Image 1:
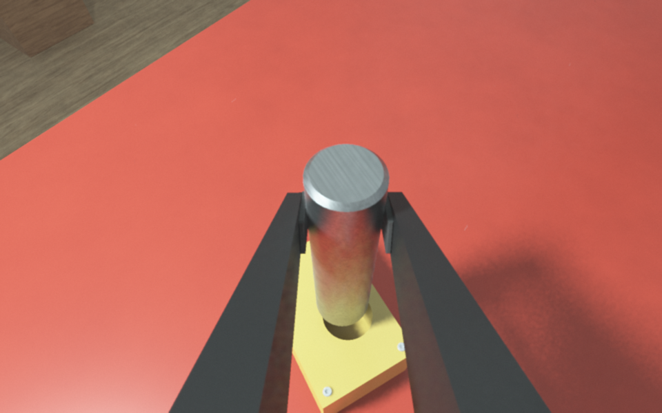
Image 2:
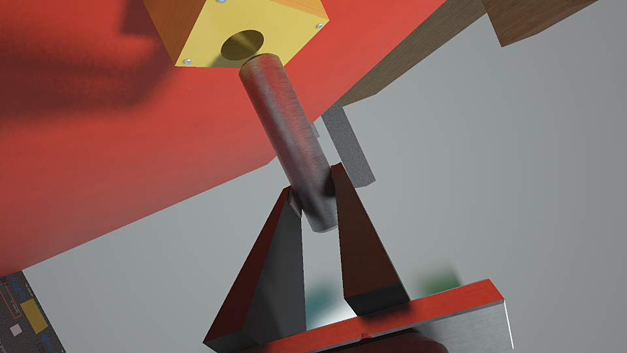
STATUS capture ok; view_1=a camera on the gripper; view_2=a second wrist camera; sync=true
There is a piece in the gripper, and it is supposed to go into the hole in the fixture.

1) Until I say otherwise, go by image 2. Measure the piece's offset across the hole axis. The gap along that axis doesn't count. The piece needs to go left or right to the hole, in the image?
Left

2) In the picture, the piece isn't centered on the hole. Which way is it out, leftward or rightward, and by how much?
Rightward, 3.6 mm

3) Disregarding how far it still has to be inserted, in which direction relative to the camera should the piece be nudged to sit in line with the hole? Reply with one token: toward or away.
toward
